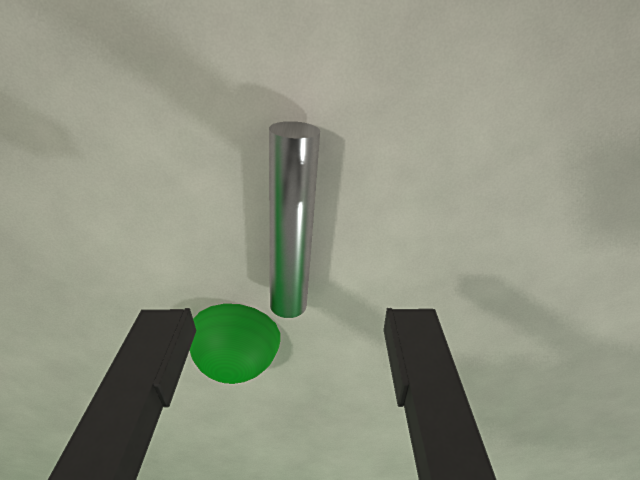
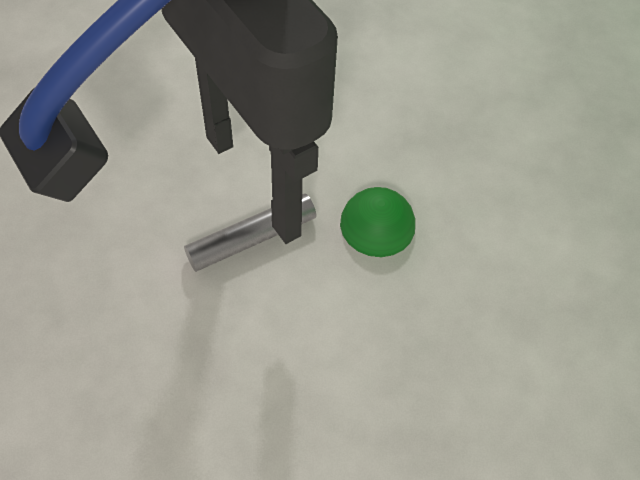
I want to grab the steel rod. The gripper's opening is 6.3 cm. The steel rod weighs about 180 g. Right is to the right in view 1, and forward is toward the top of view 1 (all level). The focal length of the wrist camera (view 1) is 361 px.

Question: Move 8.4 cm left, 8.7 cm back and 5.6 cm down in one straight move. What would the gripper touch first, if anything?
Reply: The dome

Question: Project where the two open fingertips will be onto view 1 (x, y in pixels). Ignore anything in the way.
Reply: (108, 348) and (214, 348)

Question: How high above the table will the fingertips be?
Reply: -0.1 cm
